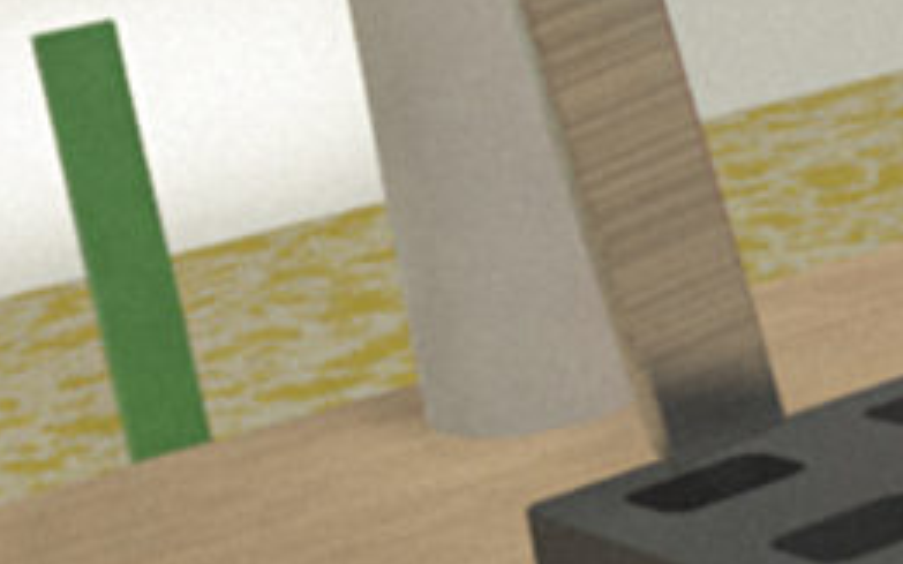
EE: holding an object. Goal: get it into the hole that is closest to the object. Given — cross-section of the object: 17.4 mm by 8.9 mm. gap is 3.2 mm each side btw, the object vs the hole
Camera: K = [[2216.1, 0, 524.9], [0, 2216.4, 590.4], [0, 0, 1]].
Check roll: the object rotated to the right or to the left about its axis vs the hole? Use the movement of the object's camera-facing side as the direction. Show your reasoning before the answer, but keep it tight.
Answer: Across its tip, its midline runs from (661, 462) to (776, 411)
Matched to the hole, that would run from (669, 467) to (768, 407)
So it's rolled about 14° to the left
Answer: left

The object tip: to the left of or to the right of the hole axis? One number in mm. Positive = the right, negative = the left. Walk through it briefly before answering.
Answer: Tip at (719, 437), hole at (715, 482)
Gap along the axis ≈ 6.6 mm
Pushed straight in, it lands at (726, 483)
Its miss has a component of 10.3 px to the right
Scale that way ≈ 7.43 px/mm
Offset = 10.3 / 7.43 = 1.4 mm
Answer: +1.4

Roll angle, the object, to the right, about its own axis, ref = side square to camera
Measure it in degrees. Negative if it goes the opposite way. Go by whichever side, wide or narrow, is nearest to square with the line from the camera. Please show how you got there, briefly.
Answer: Across its tip, its midline runs from (661, 462) to (776, 411)
Square to the camera, that would run from (657, 456) to (781, 417)
So it's rolled about 16° to the right
Answer: +16

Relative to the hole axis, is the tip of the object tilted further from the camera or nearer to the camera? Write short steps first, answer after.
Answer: If it were straight, the object would be seen about 74° from end-on
It's seen about 66° from end-on
Its top leans 74 - 66 = 8° nearer to the camera, so its tip points further from the camera
Answer: further

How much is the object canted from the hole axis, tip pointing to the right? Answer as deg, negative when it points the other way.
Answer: +8

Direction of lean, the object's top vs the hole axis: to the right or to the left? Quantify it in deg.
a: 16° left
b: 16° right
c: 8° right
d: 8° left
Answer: d

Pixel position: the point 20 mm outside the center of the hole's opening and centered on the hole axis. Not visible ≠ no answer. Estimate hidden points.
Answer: (694, 339)

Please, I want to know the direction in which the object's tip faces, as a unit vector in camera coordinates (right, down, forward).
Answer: [0.31, 0.84, 0.45]

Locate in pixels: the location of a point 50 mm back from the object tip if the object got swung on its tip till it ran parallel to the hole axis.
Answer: (663, 61)
